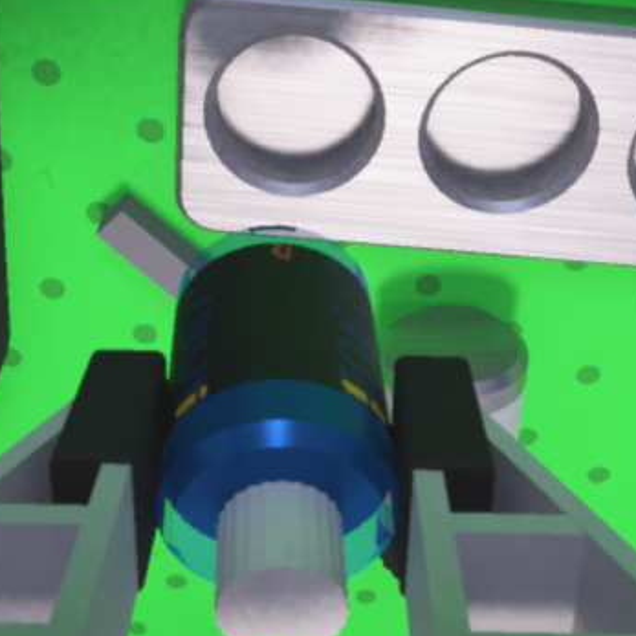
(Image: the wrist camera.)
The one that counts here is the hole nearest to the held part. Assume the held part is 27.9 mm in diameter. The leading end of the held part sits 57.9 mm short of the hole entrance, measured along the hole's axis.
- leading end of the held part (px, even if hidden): (273, 300)
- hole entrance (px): (294, 117)
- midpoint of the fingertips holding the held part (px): (280, 414)
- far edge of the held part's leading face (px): (269, 364)
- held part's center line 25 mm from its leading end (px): (276, 413)
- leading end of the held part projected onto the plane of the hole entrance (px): (286, 124)
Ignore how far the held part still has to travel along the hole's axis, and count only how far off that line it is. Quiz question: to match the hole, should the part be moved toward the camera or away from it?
Toward it
